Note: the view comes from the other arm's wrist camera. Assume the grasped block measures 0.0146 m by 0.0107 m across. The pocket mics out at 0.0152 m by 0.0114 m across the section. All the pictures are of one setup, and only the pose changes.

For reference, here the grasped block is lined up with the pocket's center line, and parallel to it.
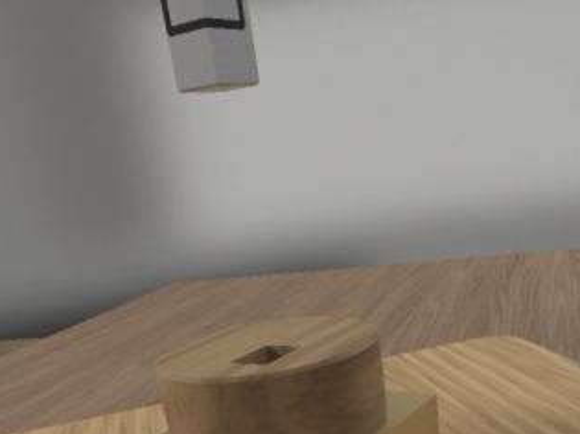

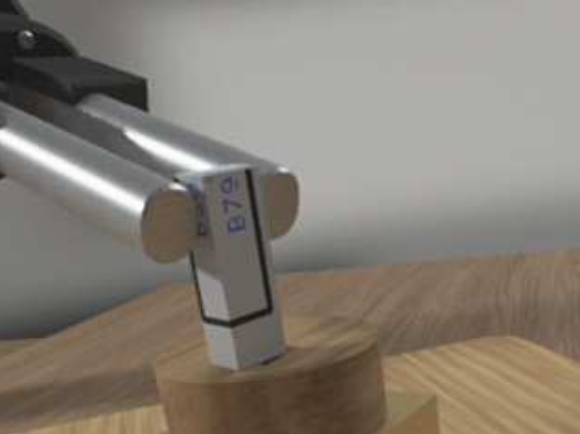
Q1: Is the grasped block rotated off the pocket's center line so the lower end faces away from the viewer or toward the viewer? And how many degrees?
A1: 3 degrees away

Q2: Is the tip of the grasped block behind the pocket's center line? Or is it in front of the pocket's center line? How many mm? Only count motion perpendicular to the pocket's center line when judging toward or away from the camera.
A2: 4.5 mm in front

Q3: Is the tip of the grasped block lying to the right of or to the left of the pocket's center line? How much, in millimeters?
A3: 4.1 mm left

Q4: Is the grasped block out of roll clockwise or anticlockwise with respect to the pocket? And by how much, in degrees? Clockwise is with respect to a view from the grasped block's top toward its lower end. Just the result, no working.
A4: 14 degrees clockwise

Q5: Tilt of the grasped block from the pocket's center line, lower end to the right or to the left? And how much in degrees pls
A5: 0 degrees

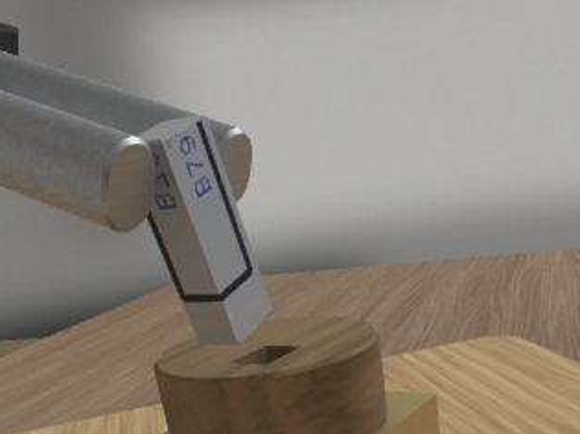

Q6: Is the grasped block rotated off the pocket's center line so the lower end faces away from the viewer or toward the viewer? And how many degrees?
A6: 12 degrees away

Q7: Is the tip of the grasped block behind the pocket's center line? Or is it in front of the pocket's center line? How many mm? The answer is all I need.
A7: 13.8 mm in front

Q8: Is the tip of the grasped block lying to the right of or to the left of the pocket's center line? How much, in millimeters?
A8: 5.5 mm left

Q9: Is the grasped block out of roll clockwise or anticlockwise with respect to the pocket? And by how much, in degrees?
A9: 3 degrees anticlockwise

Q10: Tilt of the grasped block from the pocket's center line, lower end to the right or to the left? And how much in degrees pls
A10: 9 degrees right

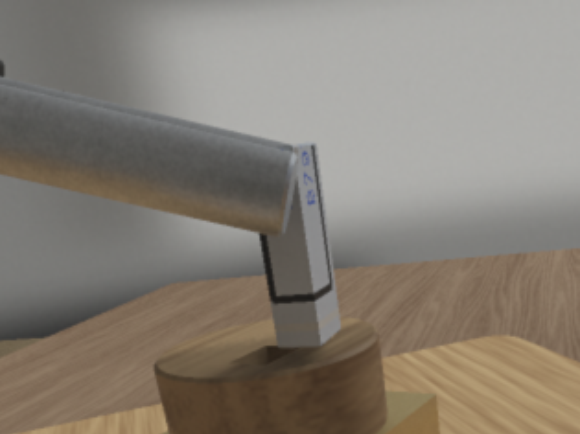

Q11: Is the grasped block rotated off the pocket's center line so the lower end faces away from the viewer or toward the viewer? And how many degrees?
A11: 0 degrees

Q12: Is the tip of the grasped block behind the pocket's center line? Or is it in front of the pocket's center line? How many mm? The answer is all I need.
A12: 5.3 mm in front

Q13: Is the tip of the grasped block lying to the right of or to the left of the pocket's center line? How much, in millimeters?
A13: 11.1 mm right

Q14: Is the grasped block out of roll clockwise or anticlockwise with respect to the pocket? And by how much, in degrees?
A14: 14 degrees anticlockwise

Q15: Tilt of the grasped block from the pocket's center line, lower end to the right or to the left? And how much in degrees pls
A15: 0 degrees

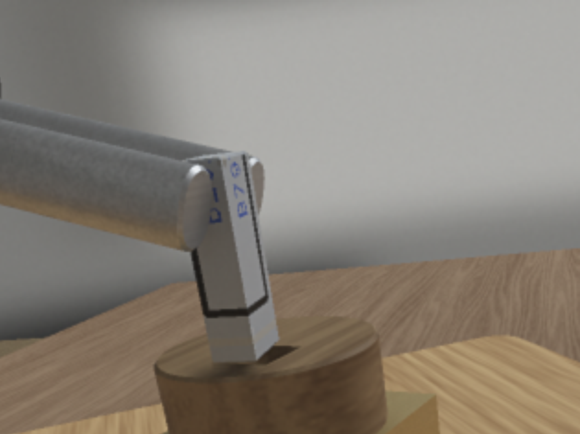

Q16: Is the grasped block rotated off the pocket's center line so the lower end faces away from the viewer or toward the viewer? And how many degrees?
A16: 2 degrees away

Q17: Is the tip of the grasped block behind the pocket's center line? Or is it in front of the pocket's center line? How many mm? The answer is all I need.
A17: 7.7 mm in front

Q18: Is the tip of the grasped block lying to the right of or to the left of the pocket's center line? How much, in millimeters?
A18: 4.3 mm left

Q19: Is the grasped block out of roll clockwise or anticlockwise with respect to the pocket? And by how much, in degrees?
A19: 16 degrees anticlockwise

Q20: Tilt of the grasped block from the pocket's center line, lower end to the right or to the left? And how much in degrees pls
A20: 0 degrees

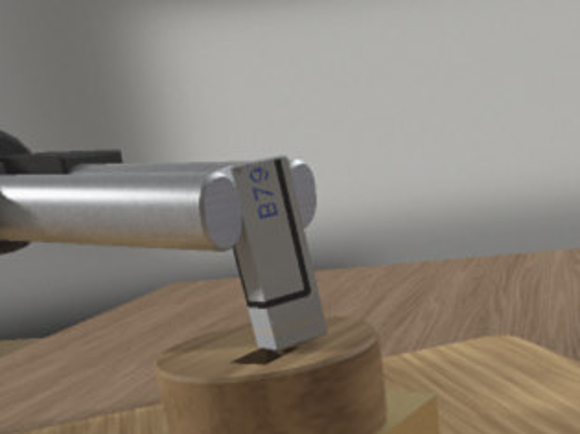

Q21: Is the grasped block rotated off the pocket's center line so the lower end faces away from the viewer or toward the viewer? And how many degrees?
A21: 4 degrees toward

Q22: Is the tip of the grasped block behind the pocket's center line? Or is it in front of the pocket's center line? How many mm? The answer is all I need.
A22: 4.9 mm behind

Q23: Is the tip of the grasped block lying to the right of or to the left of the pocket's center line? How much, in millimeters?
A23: 7.1 mm right

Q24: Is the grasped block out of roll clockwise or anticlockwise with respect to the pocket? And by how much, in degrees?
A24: 26 degrees clockwise

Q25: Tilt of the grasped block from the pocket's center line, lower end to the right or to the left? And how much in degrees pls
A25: 5 degrees right

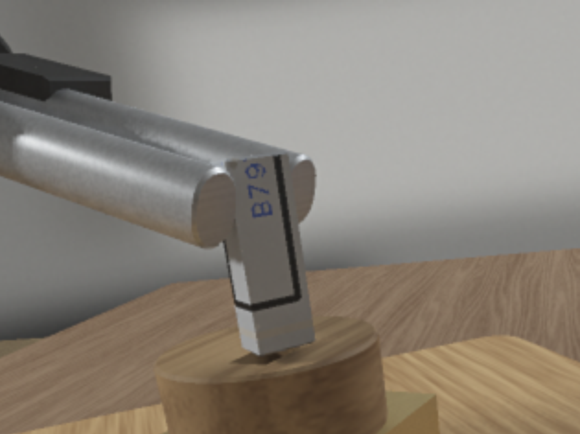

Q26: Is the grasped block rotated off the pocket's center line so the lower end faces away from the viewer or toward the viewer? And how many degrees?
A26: 0 degrees

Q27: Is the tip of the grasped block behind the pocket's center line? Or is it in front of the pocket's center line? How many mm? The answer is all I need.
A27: 2.5 mm in front

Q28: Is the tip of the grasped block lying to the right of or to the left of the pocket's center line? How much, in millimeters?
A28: 3.4 mm right

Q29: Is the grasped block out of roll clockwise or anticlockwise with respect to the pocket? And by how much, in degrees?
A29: 30 degrees clockwise

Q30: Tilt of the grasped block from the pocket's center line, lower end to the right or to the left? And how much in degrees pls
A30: 0 degrees
